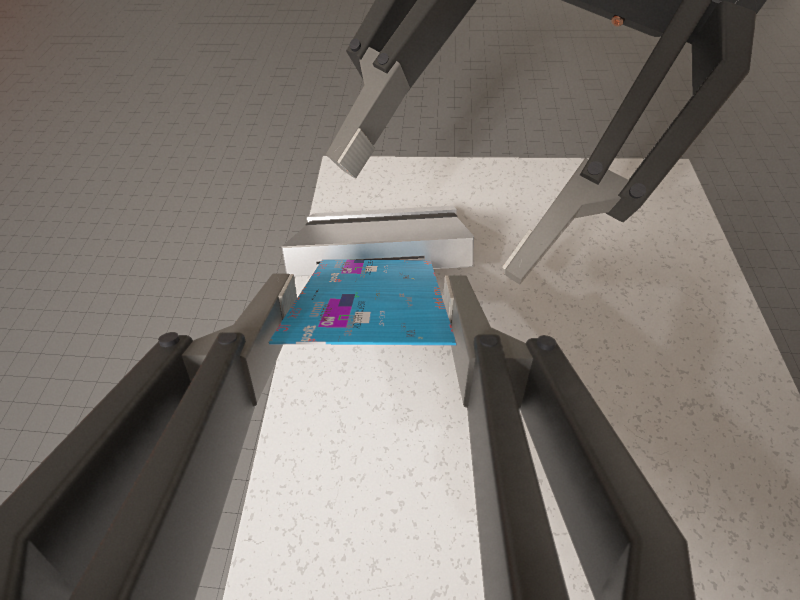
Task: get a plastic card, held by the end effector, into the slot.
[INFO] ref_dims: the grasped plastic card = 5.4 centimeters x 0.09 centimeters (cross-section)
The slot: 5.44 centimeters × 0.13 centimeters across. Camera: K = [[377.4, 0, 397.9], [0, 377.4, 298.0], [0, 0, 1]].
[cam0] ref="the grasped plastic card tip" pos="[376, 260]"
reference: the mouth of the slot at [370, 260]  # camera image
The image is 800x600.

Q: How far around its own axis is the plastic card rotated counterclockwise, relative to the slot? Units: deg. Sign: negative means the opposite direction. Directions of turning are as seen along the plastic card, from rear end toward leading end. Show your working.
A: Across its leading end, its midline runs from [325, 260] to [427, 261]
Matched to the slot, that would run from [325, 263] to [427, 257]
So it's rolled about 4° clockwise
Answer: -4
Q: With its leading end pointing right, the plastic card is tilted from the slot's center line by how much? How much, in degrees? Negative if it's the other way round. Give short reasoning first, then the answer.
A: Leading end at [376, 260]
50 mm back along its center line: [370, 297]
If it were straight, that would be at [370, 297]
The difference has a component of 0.0 px left
At about 2.67 px/mm, that's 0.0 / 2.67 = 0.0 mm
Its rear end leans asin(0.0 / 50) = 0° that way
Answer: 0
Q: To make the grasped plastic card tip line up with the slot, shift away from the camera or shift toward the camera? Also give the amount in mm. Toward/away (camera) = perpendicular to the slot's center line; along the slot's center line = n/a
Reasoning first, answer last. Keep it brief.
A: Leading end at [376, 260], slot at [370, 260]
Gap along the axis ≈ 1.2 mm
Pushed straight in, it lands at [376, 260]
Its miss has a component of 1.4 px toward the camera
Scale that way ≈ 1.92 px/mm
Offset = 1.4 / 1.92 = 0.7 mm
Answer: Away, 0.7 mm
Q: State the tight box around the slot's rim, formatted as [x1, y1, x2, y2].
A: [318, 256, 422, 264]
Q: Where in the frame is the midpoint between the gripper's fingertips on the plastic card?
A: [370, 295]
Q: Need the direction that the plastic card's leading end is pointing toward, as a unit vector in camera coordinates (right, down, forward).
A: [-0.01, -0.37, 0.93]
